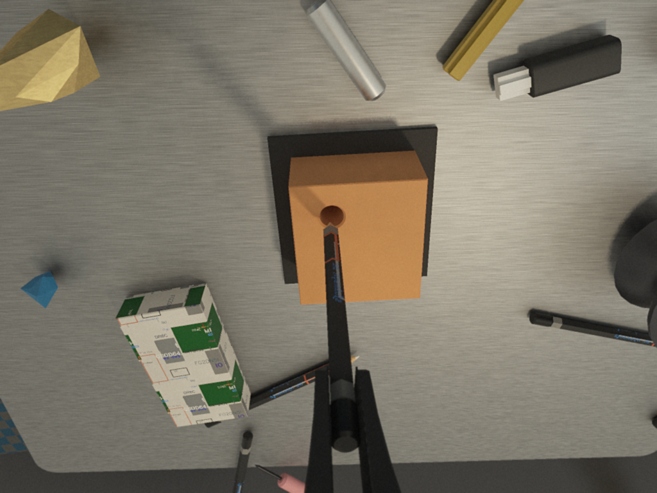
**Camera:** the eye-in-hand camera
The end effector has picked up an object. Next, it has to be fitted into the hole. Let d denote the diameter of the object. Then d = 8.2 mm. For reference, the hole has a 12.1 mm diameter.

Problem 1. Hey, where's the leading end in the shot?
(330,222)
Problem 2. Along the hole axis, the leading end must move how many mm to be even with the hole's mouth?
1 mm
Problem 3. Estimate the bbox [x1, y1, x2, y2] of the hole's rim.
[319, 206, 343, 227]
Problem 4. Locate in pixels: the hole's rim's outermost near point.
(331,206)
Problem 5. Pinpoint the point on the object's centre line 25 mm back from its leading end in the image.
(331,246)
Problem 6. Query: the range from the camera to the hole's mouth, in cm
24.8 cm
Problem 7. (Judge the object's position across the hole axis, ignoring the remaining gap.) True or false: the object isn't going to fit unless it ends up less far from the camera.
True
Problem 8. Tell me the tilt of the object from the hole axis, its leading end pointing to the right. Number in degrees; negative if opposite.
-0.2
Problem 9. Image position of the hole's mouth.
(331,217)
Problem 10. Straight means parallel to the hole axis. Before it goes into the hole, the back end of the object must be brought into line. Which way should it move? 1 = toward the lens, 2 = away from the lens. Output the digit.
2
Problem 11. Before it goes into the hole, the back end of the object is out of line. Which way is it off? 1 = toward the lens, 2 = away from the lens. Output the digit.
1
